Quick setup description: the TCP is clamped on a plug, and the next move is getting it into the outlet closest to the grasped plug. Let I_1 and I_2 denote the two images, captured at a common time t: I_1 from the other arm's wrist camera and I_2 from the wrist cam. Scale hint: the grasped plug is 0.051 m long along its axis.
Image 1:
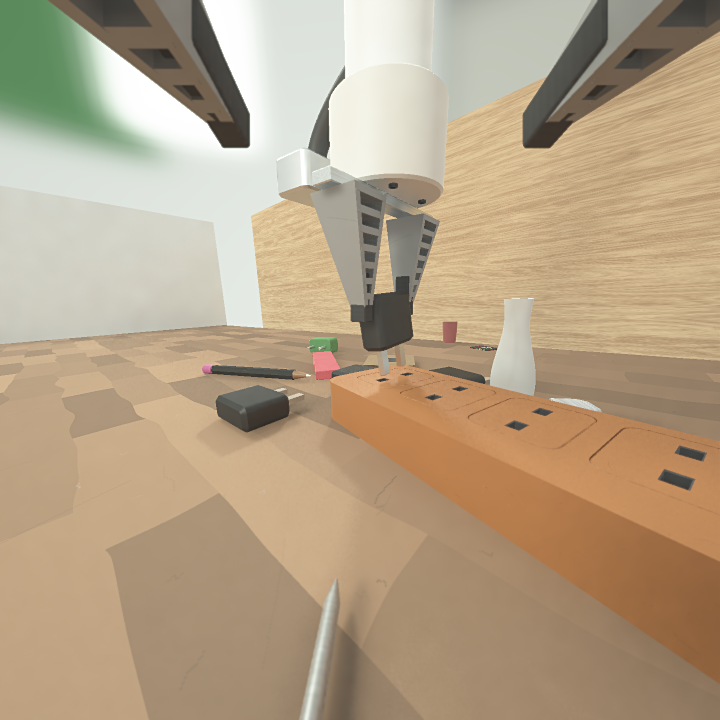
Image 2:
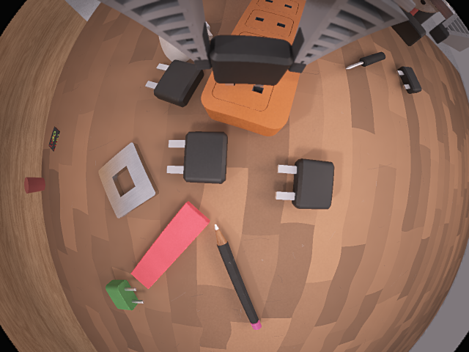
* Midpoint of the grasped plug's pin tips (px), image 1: (393, 369)
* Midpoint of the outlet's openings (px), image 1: (395, 376)
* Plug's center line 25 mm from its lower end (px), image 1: (388, 333)
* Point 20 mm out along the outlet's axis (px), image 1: (395, 347)
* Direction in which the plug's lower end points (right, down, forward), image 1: [0.16, 0.97, 0.19]
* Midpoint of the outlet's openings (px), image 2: (244, 85)
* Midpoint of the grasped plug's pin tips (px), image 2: (244, 83)
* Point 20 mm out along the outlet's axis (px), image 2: (245, 71)
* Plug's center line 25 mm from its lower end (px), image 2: (247, 68)
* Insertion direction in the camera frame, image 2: [0.01, -0.04, 1.00]
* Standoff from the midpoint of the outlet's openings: 4.7 mm
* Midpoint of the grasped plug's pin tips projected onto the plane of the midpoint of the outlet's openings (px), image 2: (244, 86)
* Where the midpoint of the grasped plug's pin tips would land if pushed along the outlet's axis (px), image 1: (393, 376)

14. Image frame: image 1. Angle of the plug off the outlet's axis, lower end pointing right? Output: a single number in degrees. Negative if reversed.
7

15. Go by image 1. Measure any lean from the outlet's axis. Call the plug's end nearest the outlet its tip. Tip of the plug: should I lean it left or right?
Left.

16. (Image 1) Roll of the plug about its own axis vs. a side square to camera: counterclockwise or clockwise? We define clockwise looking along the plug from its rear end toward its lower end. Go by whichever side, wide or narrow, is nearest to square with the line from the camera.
Clockwise

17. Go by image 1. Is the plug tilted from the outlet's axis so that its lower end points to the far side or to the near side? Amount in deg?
0°

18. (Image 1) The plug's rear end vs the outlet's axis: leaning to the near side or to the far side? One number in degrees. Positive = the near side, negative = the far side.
0

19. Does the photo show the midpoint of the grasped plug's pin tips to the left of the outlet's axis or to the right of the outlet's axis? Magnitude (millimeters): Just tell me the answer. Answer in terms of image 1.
Left, 1.0 mm

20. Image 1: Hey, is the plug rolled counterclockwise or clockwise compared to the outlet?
Counterclockwise

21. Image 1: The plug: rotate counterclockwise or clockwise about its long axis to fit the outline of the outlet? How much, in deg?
Clockwise, 18°

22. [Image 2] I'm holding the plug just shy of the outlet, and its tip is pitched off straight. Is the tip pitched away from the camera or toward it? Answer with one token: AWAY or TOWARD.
AWAY

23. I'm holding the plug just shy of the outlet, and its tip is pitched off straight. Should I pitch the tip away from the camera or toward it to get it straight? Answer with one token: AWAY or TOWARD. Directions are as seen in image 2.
TOWARD
